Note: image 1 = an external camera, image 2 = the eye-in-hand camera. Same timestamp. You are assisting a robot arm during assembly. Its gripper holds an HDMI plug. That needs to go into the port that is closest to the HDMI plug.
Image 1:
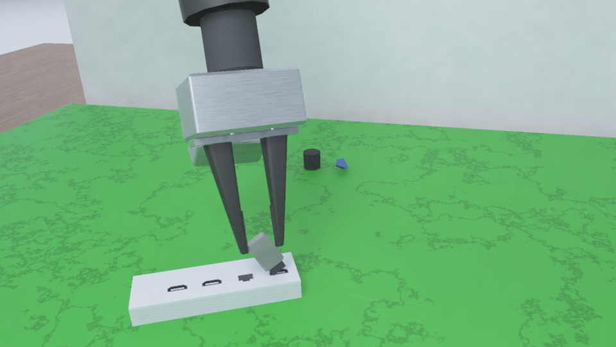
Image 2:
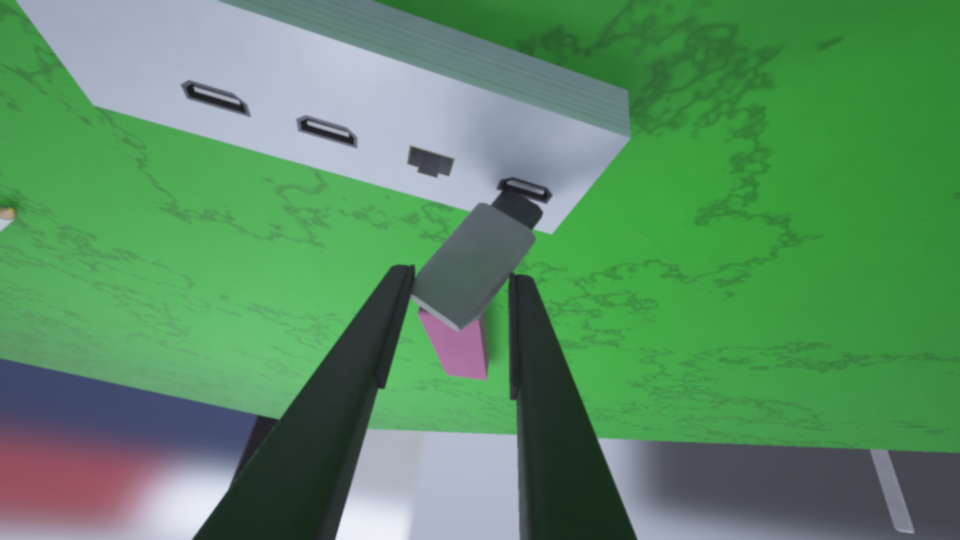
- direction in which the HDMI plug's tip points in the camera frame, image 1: [0.42, 0.69, 0.58]
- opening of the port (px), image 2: (525, 189)
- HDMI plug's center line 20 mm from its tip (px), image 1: (268, 255)
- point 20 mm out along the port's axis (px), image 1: (277, 252)
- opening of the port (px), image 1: (278, 271)
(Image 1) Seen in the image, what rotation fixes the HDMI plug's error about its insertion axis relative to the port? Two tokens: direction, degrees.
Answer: clockwise 13
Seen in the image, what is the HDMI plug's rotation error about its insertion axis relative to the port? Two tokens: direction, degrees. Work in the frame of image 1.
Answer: anticlockwise 13
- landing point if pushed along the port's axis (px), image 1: (279, 272)
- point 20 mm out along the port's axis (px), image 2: (519, 246)
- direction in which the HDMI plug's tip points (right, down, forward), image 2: [0.58, -0.73, 0.37]
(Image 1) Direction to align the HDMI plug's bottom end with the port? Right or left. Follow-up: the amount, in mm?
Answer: 0 mm
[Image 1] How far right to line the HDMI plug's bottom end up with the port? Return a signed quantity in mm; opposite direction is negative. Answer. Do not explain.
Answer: 0
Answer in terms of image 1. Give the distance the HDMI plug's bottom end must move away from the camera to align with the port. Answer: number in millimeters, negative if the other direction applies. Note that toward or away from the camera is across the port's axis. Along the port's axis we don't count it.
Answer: +1
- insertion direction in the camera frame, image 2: [0.15, -0.86, 0.48]
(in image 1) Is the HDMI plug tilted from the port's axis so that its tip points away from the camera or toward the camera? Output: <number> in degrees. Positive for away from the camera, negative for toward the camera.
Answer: +13
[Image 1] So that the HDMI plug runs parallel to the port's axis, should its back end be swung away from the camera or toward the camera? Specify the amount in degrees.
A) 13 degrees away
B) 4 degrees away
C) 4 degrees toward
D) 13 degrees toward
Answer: A
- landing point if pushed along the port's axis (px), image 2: (524, 192)
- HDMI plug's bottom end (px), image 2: (523, 201)
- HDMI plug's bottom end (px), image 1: (278, 269)
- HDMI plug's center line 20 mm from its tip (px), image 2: (484, 249)
